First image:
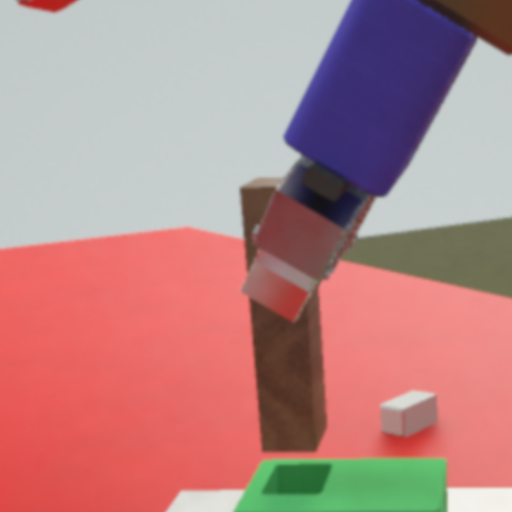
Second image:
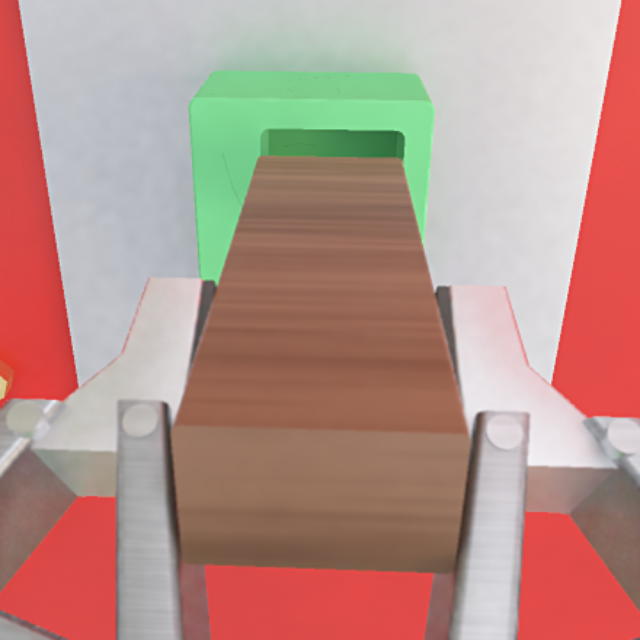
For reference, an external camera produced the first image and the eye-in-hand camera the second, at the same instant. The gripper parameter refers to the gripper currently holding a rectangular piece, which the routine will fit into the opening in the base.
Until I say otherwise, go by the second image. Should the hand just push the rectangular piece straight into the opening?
Yes. It's lined up and straight, so slide it straight in.

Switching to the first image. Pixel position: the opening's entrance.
(297, 478)

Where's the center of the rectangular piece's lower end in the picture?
(295, 439)

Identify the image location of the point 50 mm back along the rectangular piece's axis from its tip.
(286, 310)

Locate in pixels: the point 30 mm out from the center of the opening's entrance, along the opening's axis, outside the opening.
(292, 404)

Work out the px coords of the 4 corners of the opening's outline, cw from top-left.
(276, 464), (333, 463), (321, 494), (259, 494)

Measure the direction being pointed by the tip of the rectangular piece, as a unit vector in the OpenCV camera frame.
[0.04, 0.93, 0.35]

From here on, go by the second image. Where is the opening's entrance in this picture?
(331, 175)

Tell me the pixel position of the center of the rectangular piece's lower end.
(328, 200)

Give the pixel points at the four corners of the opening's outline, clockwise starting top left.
(260, 128), (405, 130), (399, 221), (262, 218)

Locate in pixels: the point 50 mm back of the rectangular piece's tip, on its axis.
(325, 306)

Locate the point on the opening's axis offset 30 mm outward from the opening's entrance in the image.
(330, 222)

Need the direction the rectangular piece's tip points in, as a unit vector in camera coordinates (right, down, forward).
[0.04, -0.45, 0.89]

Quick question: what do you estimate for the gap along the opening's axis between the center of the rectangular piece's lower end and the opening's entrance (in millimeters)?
16 mm

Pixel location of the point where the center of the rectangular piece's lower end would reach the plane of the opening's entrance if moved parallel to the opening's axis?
(329, 177)

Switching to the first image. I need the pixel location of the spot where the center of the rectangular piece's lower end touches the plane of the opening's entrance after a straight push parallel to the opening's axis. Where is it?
(298, 479)
